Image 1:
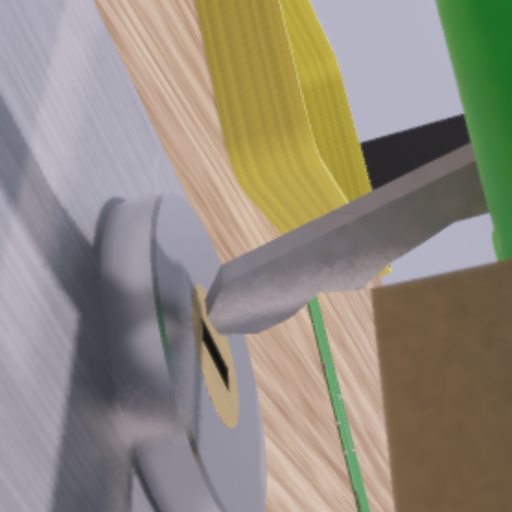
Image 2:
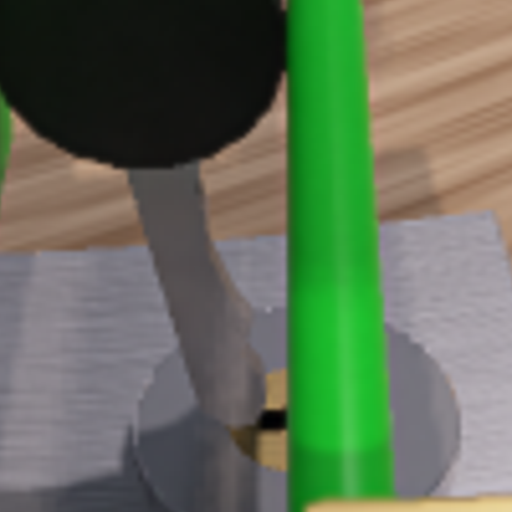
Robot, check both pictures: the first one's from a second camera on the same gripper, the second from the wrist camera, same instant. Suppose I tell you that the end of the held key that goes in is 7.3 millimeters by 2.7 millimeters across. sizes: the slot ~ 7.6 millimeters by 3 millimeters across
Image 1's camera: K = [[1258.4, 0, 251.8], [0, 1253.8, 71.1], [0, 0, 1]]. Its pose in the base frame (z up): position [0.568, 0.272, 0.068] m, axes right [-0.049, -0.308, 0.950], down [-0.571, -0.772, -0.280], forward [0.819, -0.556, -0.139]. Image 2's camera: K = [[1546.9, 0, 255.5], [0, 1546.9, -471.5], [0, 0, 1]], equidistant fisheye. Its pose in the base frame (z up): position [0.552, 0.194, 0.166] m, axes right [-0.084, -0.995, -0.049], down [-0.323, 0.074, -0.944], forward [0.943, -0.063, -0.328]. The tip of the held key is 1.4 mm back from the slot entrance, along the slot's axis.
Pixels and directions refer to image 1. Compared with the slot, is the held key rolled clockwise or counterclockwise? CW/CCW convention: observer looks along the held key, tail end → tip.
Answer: Clockwise
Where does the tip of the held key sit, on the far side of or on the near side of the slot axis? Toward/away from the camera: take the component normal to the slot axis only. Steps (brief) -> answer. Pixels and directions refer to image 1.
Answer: Image 1: tip at x=211, y=317, slot at x=215, y=355
Image 2: tip at x=244, y=416, slot at x=296, y=418
Let g be the gap along the axis, d the offset away from image 1's camera, and s the offset downward in image 1
s ≈ -3.4 mm
In image 1 it looks 0.5 mm out along the axis: 0.97 g + 0.22 d = 0.5
In image 2 it looks -5.0 mm across the axis (right is positive): 0.67 d + 0.74 s = -5.0
Solving: g = 1.4 mm, d = -3.7 mm
=> Near side
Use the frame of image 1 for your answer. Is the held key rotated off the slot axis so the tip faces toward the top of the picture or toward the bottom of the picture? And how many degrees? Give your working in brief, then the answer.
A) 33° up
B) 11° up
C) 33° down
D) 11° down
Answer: Tip at x=211, y=317
20 mm back along its center line: x=413, y=219
If it were straight, that would be at x=428, y=259
The difference has a component of 42.8 px toward the top of the picture
At about 11.56 px/mm, that's 42.8 / 11.56 = 3.7 mm
Its tail end leans asin(3.7 / 20) = 11° that way, so its tip points toward the bottom of the picture
=> D
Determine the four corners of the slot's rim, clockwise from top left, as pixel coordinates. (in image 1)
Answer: x=201, y=316, x=227, y=369, x=229, y=394, x=201, y=340
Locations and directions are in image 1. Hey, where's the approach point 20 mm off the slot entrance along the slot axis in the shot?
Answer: x=426, y=300
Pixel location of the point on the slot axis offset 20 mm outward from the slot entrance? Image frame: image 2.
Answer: x=289, y=285
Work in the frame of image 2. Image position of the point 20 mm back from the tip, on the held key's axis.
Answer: x=199, y=266
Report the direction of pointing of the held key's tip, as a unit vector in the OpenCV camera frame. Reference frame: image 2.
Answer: [0.19, 0.96, 0.21]
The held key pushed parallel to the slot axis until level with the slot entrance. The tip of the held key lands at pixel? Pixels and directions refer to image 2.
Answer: x=244, y=424
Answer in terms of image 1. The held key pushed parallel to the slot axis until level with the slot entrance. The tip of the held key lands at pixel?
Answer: x=197, y=320
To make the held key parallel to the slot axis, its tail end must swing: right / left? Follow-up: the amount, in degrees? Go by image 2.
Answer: 8° right
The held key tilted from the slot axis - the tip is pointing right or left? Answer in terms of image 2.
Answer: Right
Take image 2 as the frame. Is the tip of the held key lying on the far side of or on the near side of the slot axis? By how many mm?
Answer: 0.3 mm to the near side
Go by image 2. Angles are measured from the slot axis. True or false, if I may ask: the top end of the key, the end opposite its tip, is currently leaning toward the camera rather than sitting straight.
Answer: False
